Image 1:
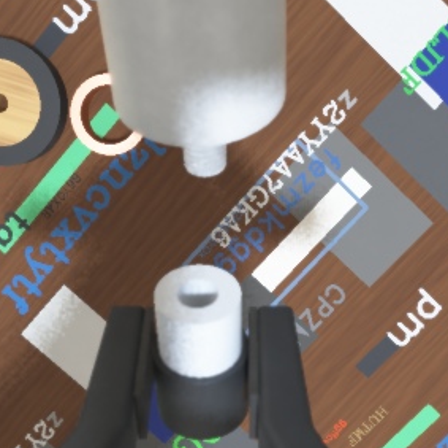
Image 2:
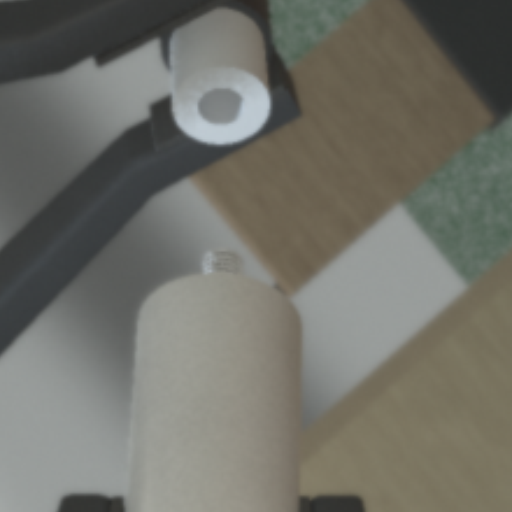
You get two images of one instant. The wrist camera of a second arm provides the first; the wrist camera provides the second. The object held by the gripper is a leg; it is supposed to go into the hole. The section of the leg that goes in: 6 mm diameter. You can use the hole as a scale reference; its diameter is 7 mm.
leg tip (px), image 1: (205, 164)
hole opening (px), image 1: (197, 293)
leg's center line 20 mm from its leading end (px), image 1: (194, 34)
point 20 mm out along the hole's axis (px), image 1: (192, 196)
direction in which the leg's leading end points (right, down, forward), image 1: [0.03, 0.61, 0.79]
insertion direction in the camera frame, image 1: [0.00, 0.67, 0.74]
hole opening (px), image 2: (221, 106)
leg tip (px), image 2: (222, 261)
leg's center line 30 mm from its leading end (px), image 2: (215, 439)
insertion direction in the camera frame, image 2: [-0.07, -0.87, 0.48]
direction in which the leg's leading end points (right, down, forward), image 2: [0.01, -0.88, 0.48]
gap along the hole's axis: 27.4 mm
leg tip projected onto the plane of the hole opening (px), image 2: (213, 123)
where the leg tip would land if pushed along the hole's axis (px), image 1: (211, 304)
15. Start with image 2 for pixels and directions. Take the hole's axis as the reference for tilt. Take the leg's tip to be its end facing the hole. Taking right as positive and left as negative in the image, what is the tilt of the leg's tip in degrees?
5°
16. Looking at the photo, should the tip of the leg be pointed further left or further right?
It should be pointed further left.
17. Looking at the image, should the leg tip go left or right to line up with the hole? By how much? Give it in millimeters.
right, 1.3 mm
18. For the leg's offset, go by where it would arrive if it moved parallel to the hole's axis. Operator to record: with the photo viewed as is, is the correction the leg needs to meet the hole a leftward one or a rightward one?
Rightward
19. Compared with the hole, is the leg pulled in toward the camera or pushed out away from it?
Pushed out
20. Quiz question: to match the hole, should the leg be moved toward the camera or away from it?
Toward it
